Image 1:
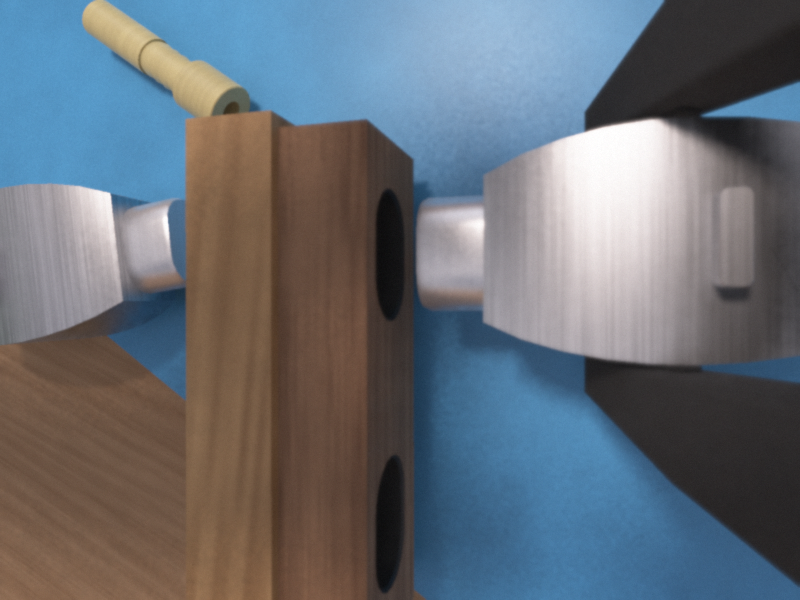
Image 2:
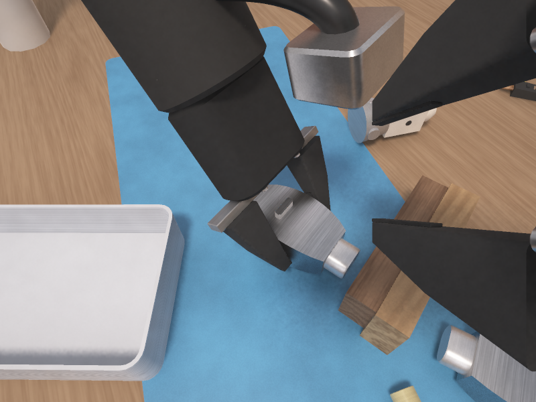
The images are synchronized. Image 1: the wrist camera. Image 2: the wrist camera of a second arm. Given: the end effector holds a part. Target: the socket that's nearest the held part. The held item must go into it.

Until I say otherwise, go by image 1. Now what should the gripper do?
It's lined up and straight, so slide it straight in.
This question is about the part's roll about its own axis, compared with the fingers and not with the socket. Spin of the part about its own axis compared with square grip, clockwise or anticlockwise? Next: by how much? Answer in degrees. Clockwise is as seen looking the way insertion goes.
0°
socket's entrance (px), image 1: [391, 255]
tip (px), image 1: [425, 254]
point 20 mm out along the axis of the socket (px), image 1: [477, 253]
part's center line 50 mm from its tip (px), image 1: [663, 248]
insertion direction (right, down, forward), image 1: [-0.96, 0.00, 0.27]
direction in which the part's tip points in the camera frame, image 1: [-0.96, 0.00, 0.27]
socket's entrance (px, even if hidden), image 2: [362, 270]
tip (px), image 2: [351, 264]
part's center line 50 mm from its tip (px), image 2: [292, 227]
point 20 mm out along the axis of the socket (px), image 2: [336, 254]
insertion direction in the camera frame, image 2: [0.79, 0.49, -0.36]
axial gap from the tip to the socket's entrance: 8.1 mm
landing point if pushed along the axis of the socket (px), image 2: [361, 270]
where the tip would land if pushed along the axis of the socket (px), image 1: [391, 255]
